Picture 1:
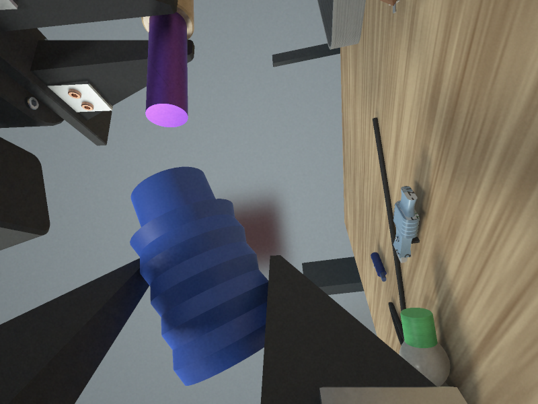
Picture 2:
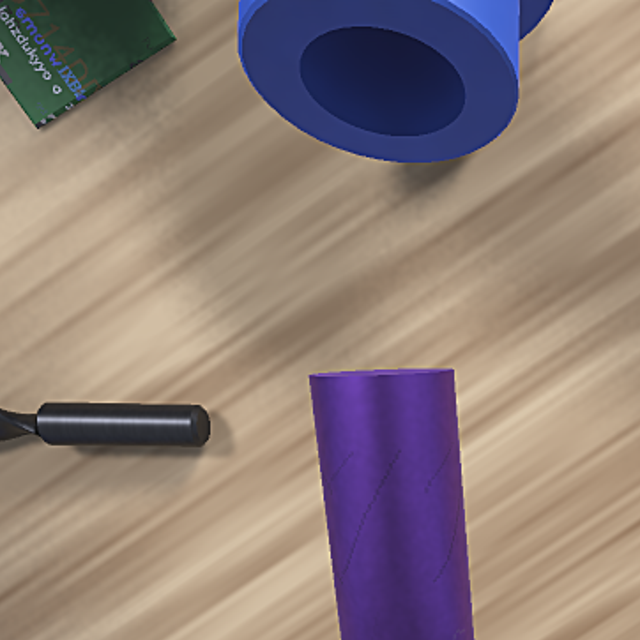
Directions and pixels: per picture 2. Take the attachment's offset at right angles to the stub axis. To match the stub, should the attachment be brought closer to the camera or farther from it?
Farther

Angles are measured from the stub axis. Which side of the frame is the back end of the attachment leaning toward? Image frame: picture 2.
Right

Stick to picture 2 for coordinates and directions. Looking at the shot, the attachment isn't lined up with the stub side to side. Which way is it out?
Right

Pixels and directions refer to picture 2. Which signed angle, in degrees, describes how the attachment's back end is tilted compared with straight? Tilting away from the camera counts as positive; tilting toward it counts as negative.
+20°

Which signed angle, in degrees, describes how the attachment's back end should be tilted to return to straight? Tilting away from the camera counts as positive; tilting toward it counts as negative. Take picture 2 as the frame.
-20°

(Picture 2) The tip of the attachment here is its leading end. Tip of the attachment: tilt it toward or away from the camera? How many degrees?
Away, 20°
